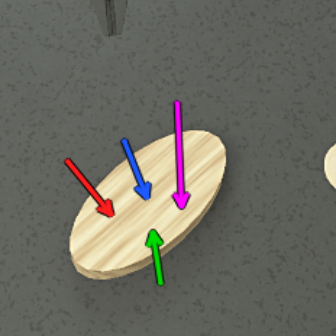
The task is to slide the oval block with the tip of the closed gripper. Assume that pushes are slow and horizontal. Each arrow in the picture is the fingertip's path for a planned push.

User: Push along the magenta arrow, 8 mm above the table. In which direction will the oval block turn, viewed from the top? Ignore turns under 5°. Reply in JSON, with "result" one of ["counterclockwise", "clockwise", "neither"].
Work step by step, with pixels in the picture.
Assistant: The push goes from [177, 102] to [181, 206].
In the picture, it goes mostly down.
The center of mass is at [149, 203].
The push's line passes right of the center of mass.
Pushing down, right of the center of mass, turns it clockwise.
Answer: {"result": "clockwise"}
